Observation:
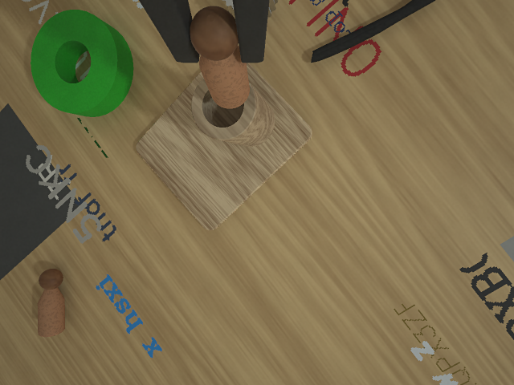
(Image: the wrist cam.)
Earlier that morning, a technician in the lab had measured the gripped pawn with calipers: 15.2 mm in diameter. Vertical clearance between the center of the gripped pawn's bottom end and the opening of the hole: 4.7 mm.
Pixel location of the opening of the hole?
(222, 105)
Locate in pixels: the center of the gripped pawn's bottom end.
(230, 90)
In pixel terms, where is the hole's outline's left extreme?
(202, 106)
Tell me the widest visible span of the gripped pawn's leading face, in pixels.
36 px
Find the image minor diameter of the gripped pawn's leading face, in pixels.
34 px
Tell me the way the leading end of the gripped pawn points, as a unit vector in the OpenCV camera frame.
[0.04, 0.12, 0.99]
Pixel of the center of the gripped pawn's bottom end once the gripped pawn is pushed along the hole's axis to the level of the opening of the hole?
(233, 93)
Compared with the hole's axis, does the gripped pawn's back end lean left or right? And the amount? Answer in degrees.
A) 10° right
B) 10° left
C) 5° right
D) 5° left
A
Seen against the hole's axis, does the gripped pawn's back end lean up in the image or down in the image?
up
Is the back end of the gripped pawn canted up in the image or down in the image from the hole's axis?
up
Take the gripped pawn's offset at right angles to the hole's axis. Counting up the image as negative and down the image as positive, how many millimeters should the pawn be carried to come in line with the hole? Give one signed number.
+4.7 mm
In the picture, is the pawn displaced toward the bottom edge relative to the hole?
No
